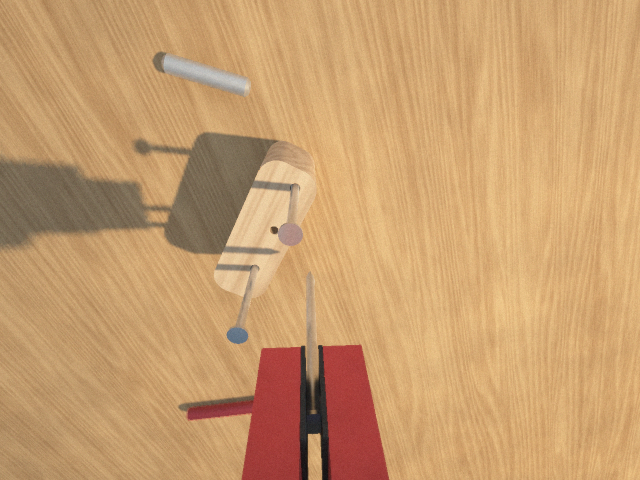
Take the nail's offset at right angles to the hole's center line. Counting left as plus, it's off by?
-15.8 mm
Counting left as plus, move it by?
15.8 mm
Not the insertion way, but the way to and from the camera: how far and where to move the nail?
9.5 mm closer to the camera
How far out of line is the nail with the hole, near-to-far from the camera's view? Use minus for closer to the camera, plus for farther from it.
+9.5 mm
